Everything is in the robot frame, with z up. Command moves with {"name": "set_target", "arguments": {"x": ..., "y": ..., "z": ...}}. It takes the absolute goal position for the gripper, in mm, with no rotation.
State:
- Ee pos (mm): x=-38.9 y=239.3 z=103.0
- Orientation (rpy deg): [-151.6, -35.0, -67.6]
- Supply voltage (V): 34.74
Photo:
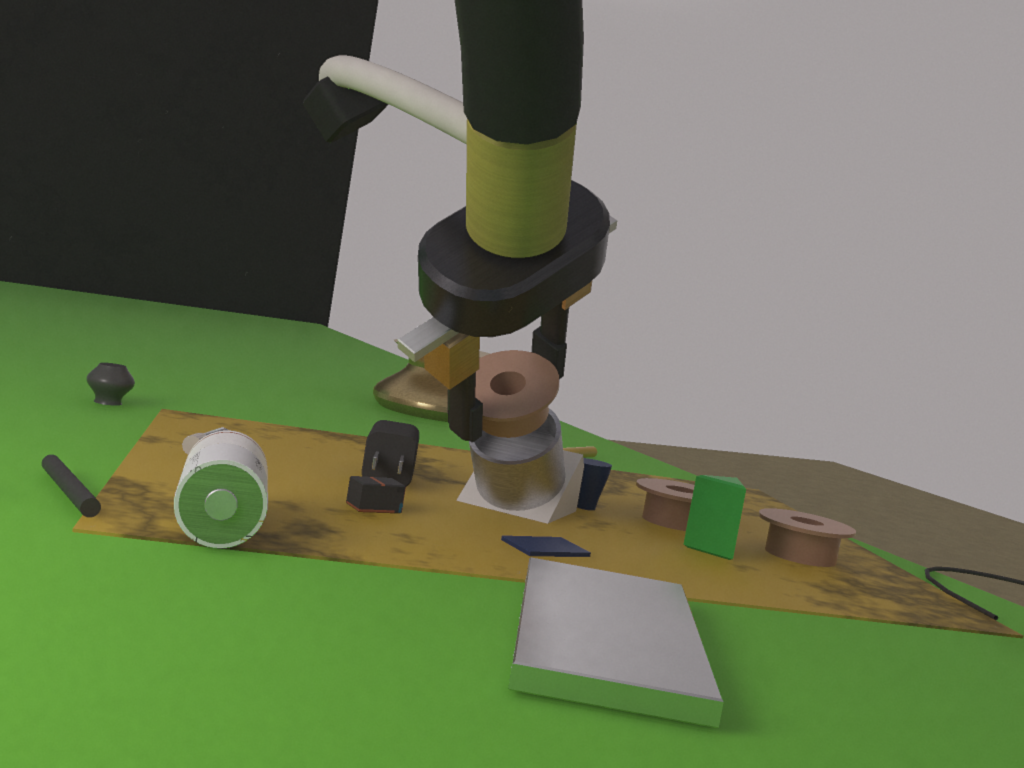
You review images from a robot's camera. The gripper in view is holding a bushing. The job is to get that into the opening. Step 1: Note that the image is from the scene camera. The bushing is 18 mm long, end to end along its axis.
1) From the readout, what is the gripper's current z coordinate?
103.0
